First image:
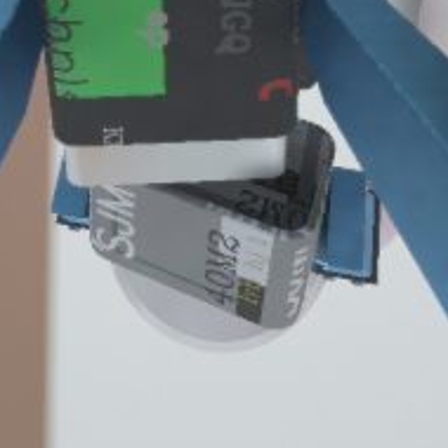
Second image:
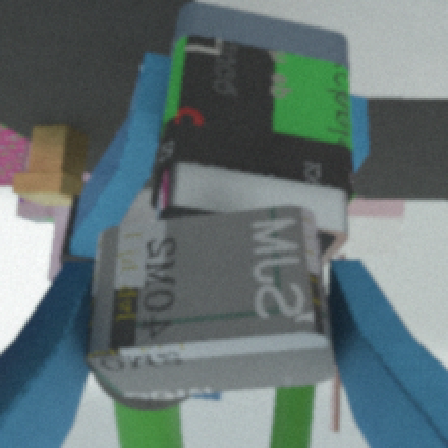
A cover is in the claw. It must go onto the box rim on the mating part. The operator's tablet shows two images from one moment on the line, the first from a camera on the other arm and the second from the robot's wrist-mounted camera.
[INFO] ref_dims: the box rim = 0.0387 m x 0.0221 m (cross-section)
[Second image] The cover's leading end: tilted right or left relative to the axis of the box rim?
Left

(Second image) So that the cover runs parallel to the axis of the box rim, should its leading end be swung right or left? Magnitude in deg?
Right, 5°

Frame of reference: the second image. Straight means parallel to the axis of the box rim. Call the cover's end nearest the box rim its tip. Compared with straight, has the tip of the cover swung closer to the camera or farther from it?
farther

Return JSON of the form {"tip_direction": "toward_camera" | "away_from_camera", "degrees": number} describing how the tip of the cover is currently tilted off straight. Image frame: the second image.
{"tip_direction": "away_from_camera", "degrees": 5}

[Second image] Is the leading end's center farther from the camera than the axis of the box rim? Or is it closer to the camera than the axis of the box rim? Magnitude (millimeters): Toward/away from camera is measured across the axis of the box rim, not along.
Closer, 1.4 mm

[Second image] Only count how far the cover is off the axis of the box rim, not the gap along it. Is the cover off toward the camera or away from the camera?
toward the camera

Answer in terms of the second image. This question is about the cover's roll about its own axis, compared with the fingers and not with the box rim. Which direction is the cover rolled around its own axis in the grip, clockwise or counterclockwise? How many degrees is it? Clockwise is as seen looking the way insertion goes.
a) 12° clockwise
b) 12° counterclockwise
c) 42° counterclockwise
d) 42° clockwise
b

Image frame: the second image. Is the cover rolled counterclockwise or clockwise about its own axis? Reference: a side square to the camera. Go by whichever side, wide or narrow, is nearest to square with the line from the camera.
Counterclockwise

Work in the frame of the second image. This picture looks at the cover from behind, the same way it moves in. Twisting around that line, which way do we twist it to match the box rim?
Clockwise.
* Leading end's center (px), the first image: (213,144)
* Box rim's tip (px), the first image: (176,134)
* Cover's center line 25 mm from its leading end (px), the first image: (205,231)
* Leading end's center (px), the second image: (213,248)
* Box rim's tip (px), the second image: (247,242)
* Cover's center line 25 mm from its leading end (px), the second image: (214,368)
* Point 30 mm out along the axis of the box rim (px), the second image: (239,387)
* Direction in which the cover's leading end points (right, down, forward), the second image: [-0.02, -0.82, 0.58]
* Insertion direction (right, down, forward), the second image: [0.06, -0.86, 0.51]
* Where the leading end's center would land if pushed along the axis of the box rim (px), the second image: (214,237)
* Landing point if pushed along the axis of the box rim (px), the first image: (213,133)

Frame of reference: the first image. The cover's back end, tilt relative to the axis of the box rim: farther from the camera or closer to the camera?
Farther
